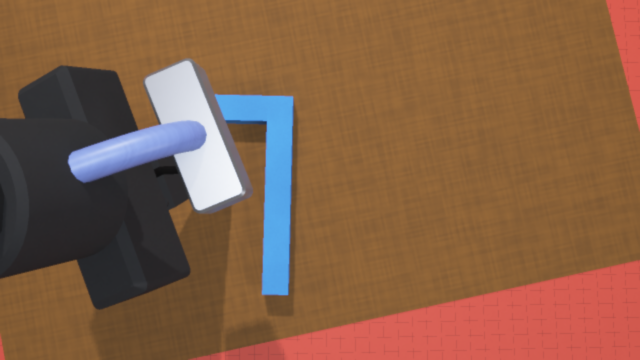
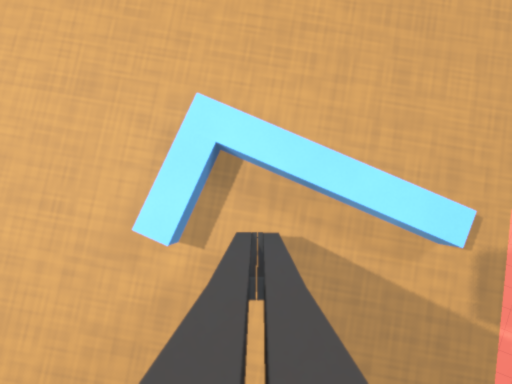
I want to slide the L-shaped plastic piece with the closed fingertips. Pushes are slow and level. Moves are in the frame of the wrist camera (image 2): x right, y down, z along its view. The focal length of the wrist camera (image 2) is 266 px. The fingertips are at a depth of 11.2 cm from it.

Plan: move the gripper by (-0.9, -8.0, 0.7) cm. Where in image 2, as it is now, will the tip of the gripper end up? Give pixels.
(238, 58)

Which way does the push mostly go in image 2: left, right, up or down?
up

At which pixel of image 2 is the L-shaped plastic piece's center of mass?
(283, 175)

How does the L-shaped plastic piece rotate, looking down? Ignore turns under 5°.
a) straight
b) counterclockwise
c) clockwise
c
